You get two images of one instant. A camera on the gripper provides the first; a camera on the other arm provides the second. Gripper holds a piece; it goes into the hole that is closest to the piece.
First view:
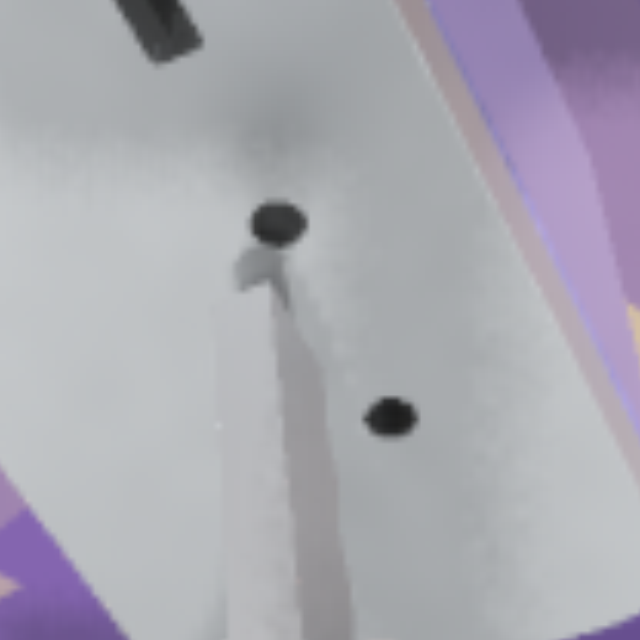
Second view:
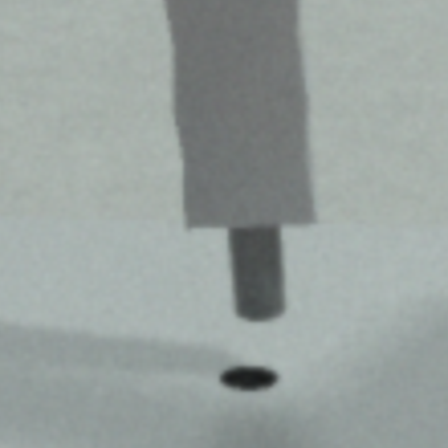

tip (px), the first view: (260, 264)
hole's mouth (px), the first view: (278, 224)
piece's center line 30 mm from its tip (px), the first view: (284, 533)
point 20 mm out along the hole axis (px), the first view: (275, 375)
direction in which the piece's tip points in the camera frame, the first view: [-0.11, -0.51, 0.85]
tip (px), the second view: (260, 310)
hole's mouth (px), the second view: (249, 378)
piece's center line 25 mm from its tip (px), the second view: (239, 47)
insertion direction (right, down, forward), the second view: [-0.01, 0.87, 0.50]
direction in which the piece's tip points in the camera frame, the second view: [0.06, 0.84, 0.54]
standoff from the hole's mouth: 6.2 mm
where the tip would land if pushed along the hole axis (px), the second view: (261, 372)
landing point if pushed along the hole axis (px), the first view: (262, 221)
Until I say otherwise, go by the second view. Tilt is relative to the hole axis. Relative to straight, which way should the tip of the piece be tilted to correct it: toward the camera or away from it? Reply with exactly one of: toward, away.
toward
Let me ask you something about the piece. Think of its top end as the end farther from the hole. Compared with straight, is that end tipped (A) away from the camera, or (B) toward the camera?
B
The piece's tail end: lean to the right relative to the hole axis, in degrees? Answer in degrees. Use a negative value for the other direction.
-4.1
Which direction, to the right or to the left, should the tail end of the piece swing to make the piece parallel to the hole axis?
right
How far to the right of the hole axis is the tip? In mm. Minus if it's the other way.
1.1
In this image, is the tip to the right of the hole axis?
yes
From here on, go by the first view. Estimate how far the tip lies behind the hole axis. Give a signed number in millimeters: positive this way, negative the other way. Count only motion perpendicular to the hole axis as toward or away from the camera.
-0.4
